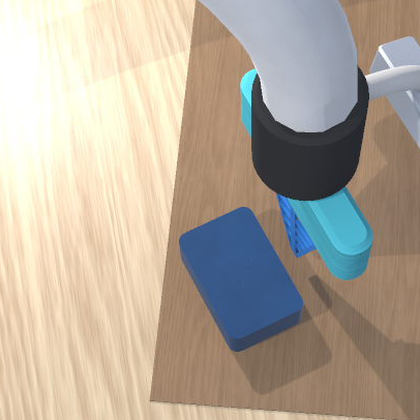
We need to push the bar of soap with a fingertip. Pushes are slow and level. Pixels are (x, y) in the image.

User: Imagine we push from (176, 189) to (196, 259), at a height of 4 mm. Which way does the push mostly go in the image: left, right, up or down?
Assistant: down

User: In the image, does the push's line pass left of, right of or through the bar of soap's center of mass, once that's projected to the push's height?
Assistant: Left of it

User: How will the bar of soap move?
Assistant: It slides, and turns counterclockwise by about 15° (seen from above).
